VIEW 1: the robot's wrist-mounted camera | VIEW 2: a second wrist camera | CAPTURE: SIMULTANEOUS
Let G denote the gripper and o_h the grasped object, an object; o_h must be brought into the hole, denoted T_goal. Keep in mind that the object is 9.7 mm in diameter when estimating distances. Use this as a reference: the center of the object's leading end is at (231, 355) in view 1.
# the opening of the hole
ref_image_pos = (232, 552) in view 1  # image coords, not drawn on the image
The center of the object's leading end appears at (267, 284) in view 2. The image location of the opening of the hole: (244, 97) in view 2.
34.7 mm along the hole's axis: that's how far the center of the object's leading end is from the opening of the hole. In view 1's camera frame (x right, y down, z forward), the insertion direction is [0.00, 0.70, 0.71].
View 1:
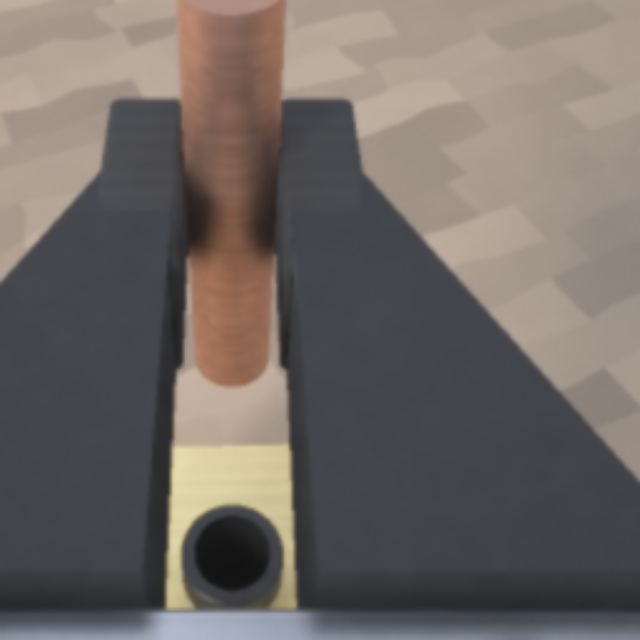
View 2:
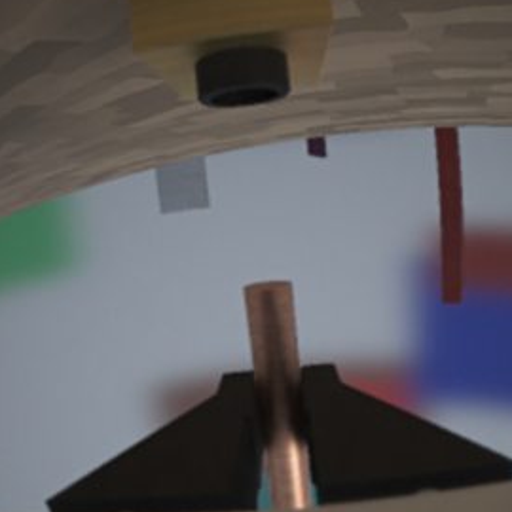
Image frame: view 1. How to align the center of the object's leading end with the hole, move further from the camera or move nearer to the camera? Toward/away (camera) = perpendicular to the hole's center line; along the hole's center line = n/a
nearer

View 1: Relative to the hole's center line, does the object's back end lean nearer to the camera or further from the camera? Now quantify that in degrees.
0°

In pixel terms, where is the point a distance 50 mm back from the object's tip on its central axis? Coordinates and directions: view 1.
(231, 30)

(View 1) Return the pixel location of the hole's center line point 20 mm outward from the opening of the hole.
(232, 487)

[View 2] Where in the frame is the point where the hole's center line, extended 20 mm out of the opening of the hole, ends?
(256, 210)

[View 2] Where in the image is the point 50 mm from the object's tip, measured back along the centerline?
(290, 496)

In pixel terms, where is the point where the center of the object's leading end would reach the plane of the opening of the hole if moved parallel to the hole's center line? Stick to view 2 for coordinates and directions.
(248, 110)

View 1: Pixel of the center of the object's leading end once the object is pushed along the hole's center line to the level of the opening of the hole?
(232, 484)
